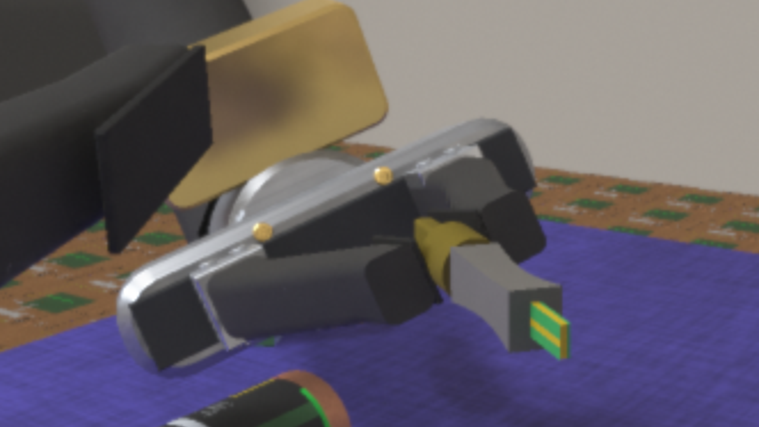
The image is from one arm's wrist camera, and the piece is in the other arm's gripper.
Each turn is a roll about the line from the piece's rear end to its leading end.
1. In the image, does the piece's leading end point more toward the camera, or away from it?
Toward

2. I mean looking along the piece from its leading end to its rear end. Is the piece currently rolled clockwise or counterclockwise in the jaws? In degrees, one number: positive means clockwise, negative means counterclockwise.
21

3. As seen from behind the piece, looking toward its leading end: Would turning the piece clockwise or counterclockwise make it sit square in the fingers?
Clockwise

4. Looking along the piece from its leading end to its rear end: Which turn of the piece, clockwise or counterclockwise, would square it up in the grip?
Counterclockwise
